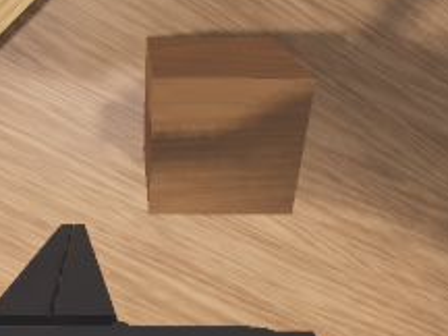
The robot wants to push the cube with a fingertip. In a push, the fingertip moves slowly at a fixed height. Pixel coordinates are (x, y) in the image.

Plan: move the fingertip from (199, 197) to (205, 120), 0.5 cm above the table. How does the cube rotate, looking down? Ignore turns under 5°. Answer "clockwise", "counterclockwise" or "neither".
neither
